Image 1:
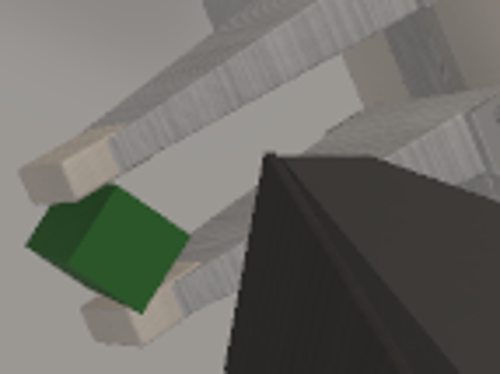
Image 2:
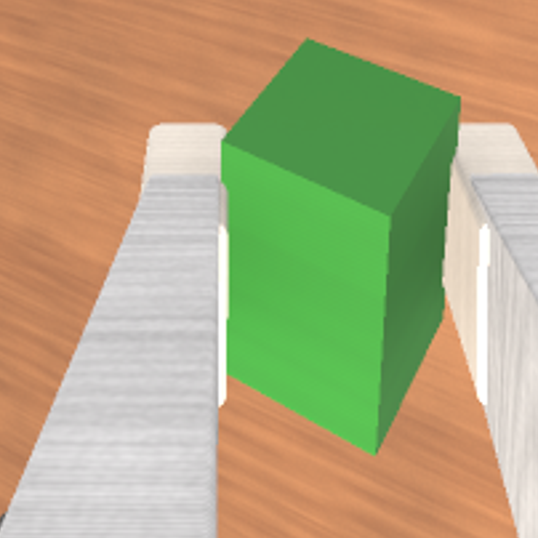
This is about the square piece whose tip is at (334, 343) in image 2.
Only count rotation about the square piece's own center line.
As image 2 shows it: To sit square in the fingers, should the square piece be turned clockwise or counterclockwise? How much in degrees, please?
31 deg counterclockwise

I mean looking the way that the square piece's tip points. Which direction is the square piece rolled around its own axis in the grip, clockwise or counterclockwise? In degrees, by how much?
31 deg clockwise

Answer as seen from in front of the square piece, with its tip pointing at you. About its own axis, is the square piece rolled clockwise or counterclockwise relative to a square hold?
Counterclockwise

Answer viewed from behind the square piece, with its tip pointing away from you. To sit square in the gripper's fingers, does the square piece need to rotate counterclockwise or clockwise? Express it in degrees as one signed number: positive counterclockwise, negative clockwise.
31

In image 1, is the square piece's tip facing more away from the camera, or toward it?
Toward
